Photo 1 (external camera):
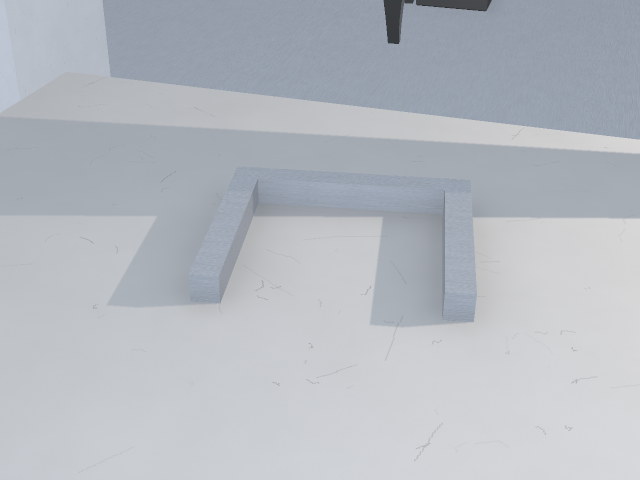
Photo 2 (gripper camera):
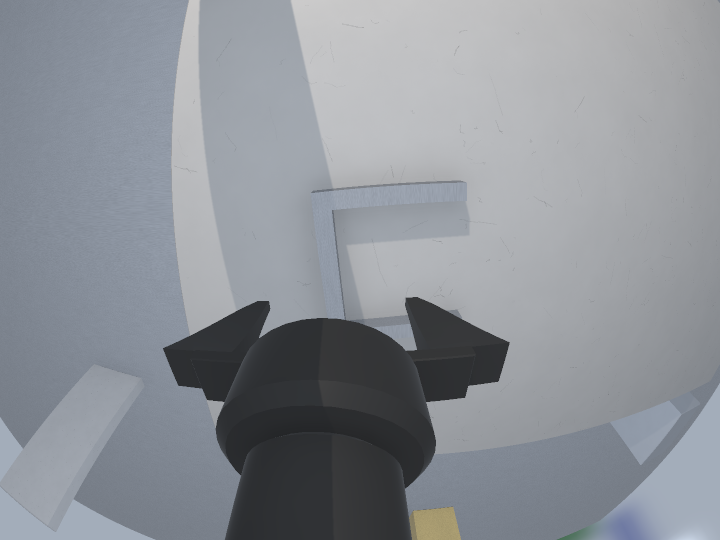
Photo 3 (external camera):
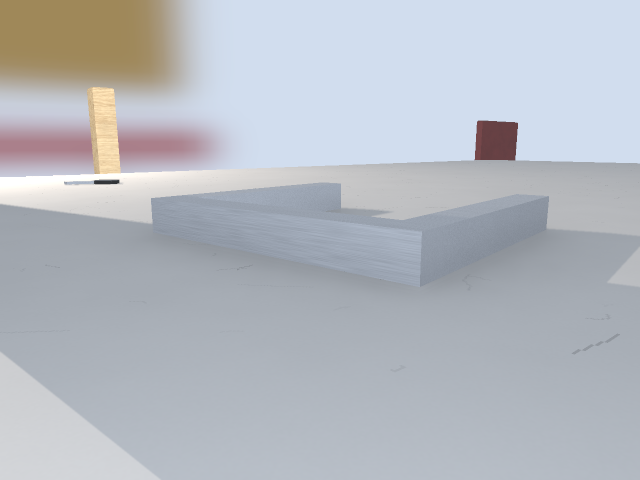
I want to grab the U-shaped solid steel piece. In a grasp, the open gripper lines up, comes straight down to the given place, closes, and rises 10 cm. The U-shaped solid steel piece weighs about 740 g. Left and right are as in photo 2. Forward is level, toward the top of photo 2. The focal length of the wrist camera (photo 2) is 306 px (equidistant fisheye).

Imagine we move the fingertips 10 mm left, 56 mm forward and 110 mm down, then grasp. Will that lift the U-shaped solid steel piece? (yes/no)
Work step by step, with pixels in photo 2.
Open fingertips: (285, 179) and (373, 175)
Their height above the table: 8 mm
Way in: clear.
Between the pads: nothing. They close 6 mm to the side of it.
Answer: no
